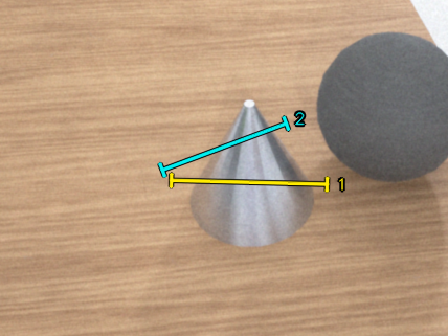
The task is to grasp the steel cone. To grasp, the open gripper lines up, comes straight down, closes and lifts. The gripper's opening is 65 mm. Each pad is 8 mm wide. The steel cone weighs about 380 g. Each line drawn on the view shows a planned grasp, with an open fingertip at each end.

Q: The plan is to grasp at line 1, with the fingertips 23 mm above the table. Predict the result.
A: It slips out of the fingers as they lift.
